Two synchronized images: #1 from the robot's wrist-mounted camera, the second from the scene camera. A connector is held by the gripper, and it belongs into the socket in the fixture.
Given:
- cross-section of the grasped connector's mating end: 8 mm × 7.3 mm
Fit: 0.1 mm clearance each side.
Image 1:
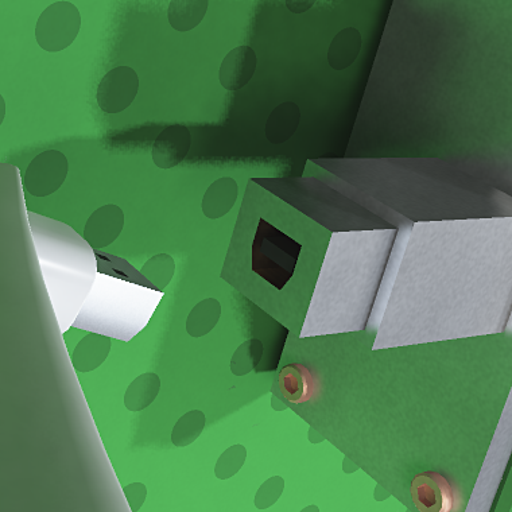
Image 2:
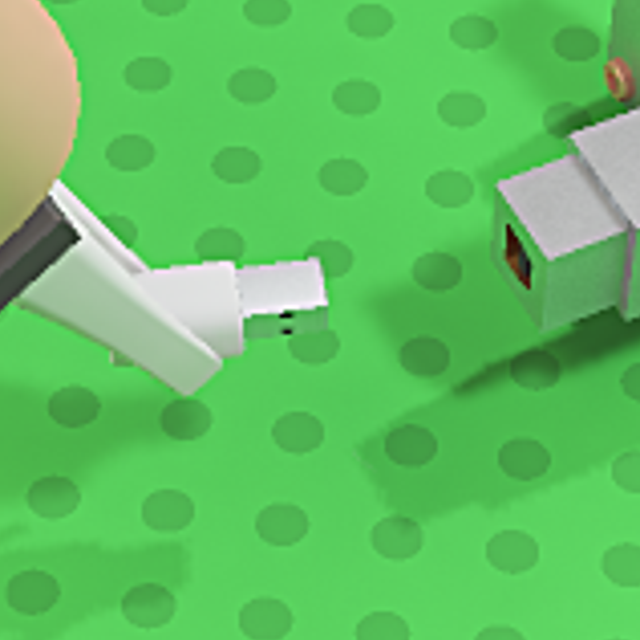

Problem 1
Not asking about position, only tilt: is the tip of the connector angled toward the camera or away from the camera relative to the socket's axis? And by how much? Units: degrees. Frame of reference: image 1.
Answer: 9° away

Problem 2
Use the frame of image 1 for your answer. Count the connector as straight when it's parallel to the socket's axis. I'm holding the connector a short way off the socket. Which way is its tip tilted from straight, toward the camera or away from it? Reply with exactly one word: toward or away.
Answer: away

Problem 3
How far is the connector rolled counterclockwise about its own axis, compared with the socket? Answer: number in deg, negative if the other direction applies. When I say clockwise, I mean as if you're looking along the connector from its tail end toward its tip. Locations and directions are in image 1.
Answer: -1

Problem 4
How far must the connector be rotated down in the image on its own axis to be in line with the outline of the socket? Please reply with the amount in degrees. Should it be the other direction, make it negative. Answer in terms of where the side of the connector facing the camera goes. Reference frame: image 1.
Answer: -1

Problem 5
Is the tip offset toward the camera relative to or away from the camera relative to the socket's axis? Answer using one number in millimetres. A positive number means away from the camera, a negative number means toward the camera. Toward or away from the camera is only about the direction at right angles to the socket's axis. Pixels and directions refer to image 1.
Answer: -7

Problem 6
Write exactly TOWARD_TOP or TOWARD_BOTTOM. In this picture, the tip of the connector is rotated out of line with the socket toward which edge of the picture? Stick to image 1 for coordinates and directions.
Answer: TOWARD_BOTTOM

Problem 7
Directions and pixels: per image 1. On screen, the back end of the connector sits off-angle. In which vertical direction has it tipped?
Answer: Up
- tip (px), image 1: (130, 302)
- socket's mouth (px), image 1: (273, 255)
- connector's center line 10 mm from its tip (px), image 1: (70, 284)
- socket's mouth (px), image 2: (518, 259)
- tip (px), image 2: (323, 297)
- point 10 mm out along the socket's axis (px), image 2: (456, 283)
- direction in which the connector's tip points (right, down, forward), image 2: [0.99, -0.13, 0.11]
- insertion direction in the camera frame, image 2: [0.89, -0.36, 0.29]
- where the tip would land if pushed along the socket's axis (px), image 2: (521, 221)
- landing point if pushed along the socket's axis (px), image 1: (316, 285)

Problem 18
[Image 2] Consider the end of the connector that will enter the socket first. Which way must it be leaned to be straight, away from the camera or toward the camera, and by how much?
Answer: Away from the camera, 11°
